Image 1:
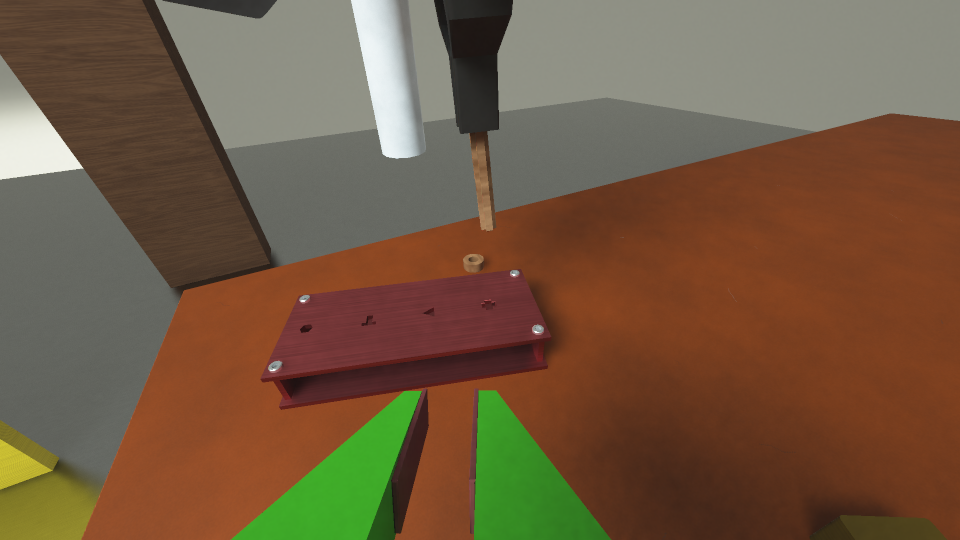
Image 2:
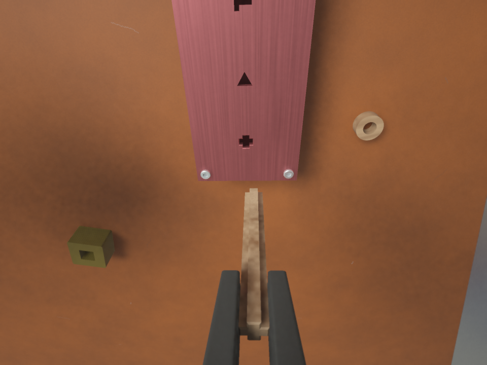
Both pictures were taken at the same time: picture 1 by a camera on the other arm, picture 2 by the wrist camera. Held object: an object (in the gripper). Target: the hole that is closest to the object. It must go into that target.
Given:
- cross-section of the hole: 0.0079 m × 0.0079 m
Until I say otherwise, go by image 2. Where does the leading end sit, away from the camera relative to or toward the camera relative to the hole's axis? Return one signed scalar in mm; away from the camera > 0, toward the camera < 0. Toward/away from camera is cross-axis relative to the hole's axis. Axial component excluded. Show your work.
Image 2: leading end at (253, 195), hole at (245, 142)
Image 1: leading end at (488, 227), hole at (488, 304)
Let g be the gap along the axis, d the offset away from image 2's camera, and s the offset to the right in image 2
s ≈ 4.3 mm
In image 2 it looks 22.8 mm out along the axis: 0.45 g + 0.89 d - 0.03 s = 22.8
In image 1 it looks 38.9 mm out along the axis: 0.75 g + 0.08 d + 0.65 s = 38.9
Solving: g = 48.0 mm, d = 1.5 mm
Answer: +1.5
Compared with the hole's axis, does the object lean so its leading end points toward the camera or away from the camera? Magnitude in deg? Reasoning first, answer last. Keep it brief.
If it were straight, the object would be seen about 38° from end-on
It's seen about 33° from end-on
Its tail end leans 38 - 33 = 5° toward the camera, so its leading end points away from the camera
Answer: Away, 5 degrees
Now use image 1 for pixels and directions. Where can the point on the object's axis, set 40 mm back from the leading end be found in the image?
(479, 148)
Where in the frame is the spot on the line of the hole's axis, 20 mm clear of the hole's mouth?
(488, 276)
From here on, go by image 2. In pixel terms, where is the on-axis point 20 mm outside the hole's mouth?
(245, 159)
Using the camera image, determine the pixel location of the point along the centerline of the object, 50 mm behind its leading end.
(253, 293)
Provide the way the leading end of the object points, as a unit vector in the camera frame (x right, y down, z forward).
[0.03, -0.51, 0.86]
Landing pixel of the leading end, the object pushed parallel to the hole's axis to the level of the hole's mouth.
(253, 144)
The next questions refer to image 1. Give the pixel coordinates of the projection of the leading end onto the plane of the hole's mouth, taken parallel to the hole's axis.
(490, 299)
